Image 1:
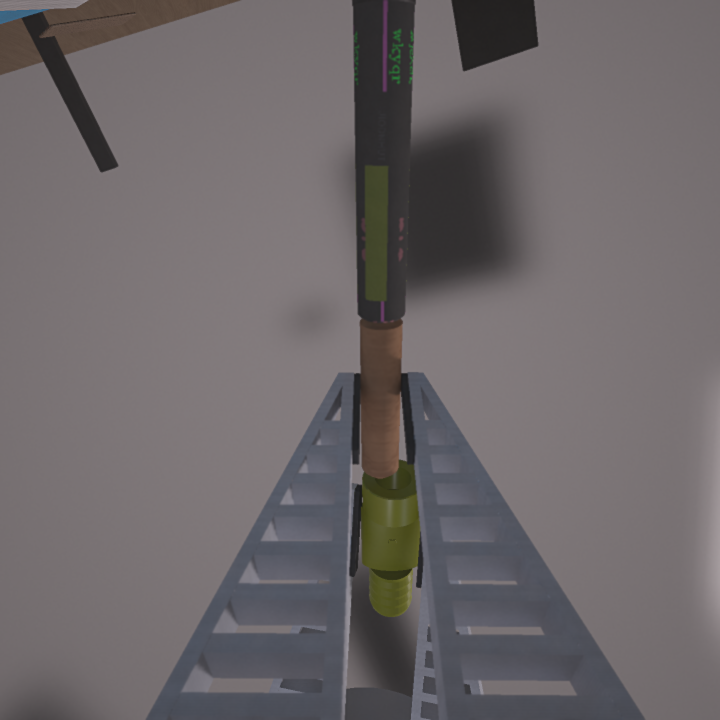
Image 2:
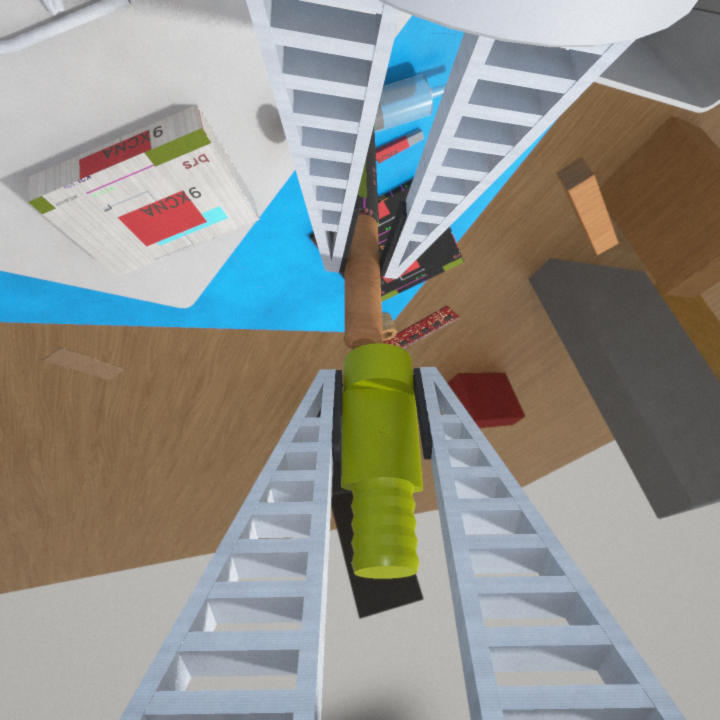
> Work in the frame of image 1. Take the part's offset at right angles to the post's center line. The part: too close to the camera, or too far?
Too far
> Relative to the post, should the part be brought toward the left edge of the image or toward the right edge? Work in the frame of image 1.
It should be brought toward the left edge.
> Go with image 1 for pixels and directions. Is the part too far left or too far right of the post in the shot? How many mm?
Right, 4 mm
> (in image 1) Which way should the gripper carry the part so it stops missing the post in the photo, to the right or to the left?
It should carry it to the left.
